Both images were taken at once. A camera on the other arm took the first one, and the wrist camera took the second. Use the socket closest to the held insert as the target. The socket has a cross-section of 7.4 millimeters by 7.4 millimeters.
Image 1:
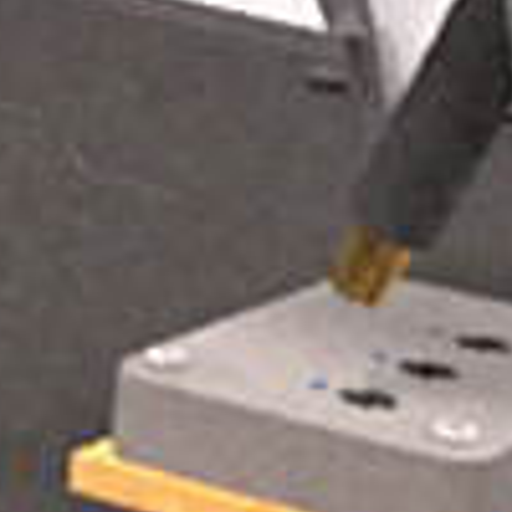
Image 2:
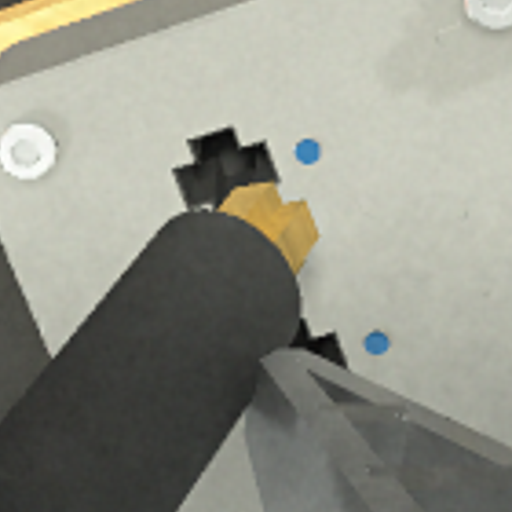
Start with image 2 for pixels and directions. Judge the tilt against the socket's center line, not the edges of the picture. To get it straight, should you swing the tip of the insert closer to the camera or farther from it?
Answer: farther
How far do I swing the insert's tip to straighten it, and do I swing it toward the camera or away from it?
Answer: 9°, away from the camera
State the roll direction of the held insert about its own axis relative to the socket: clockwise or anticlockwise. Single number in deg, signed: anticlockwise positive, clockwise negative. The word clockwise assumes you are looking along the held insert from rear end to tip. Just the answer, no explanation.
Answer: 1
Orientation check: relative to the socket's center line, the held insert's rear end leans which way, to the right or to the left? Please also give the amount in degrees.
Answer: Left, 19°
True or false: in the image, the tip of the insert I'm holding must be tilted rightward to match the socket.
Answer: False
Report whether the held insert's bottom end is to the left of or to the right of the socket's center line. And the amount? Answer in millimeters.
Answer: Right, 3.8 mm
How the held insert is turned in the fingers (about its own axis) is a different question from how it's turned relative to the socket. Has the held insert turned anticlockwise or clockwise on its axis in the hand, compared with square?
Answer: Anticlockwise
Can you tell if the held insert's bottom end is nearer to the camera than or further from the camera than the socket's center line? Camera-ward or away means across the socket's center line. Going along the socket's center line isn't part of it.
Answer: Nearer
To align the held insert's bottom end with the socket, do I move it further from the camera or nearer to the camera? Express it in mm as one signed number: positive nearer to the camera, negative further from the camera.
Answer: -1.7
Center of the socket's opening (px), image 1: (368, 398)
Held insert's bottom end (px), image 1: (353, 292)
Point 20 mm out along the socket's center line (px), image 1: (397, 229)
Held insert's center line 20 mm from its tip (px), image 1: (436, 139)
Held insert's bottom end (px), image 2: (271, 223)
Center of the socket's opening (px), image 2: (226, 176)
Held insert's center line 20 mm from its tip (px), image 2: (162, 369)
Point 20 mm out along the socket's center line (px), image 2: (211, 287)
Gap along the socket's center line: 11.9 mm
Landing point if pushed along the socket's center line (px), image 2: (276, 160)
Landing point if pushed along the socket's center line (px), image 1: (336, 390)
